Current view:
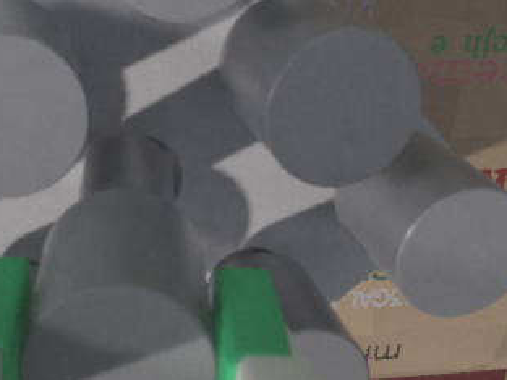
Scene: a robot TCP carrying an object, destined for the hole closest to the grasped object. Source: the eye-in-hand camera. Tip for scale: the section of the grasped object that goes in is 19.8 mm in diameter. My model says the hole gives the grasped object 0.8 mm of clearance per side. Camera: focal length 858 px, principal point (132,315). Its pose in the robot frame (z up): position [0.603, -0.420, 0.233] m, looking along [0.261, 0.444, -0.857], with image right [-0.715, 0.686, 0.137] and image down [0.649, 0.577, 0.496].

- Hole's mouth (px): (137,180)
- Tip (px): (127,177)
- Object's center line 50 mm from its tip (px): (122,281)
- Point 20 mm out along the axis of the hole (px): (150,214)
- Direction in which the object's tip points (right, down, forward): [0.01, -0.49, 0.87]
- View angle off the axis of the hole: 23 deg
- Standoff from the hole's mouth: 8 mm
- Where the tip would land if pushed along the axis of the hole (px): (122,164)

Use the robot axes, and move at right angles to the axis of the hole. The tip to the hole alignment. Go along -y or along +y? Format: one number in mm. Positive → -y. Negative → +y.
-5

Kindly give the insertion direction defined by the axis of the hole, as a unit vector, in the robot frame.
[0.00, 0.00, -1.00]

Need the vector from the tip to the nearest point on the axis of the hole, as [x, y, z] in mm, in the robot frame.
[0.3, 5.2, 0.0]

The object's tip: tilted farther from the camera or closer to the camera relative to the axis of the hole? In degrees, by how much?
Farther, 3 deg

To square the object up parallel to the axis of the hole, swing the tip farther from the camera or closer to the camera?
Closer

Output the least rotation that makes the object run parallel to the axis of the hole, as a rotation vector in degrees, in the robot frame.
[-6, -6, 0]

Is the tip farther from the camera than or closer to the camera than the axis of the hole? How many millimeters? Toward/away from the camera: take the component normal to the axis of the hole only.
Closer, 5 mm
